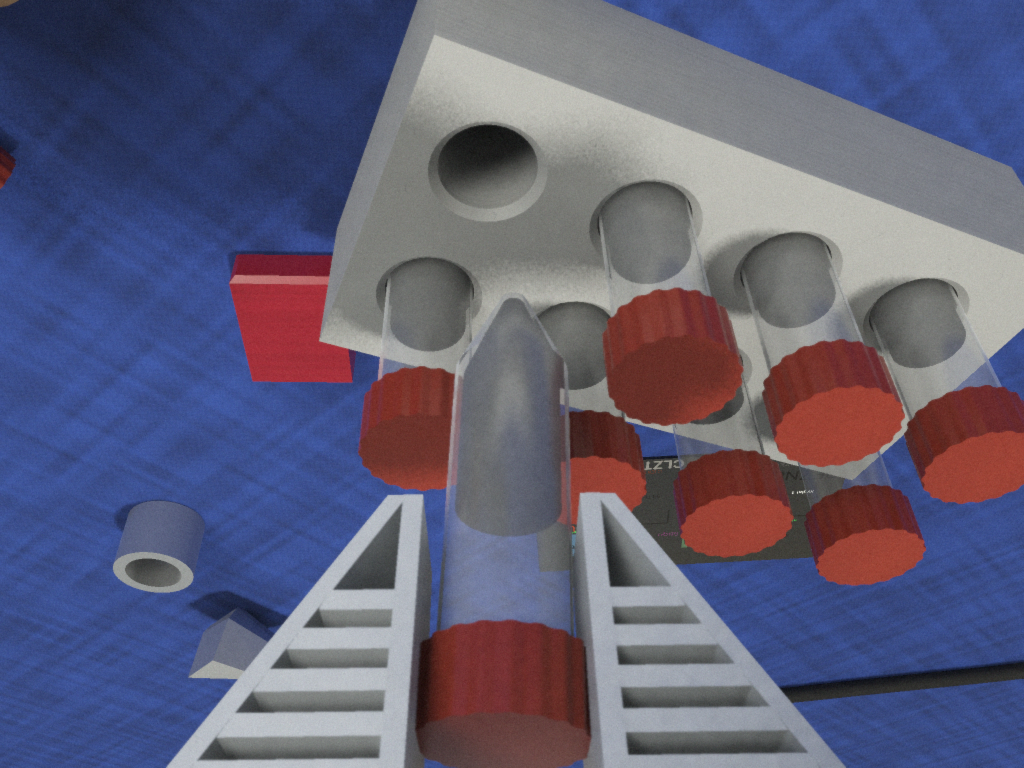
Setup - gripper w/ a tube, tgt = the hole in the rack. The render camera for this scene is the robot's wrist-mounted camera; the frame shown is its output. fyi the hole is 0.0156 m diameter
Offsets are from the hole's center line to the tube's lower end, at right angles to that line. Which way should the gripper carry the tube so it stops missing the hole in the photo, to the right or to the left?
It should carry it to the left.
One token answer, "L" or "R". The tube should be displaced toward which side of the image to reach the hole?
L
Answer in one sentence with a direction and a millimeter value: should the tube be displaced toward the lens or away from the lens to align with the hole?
It should be displaced 5.2 mm toward the lens.
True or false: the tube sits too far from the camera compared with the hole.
True
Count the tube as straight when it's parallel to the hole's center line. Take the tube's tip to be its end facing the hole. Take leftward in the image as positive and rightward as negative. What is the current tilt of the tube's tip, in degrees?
-2°
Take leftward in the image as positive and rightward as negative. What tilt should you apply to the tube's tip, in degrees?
2°
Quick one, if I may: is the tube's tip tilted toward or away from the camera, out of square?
Toward
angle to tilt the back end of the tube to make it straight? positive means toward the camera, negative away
+3°
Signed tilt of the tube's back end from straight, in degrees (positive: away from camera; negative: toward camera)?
+3°
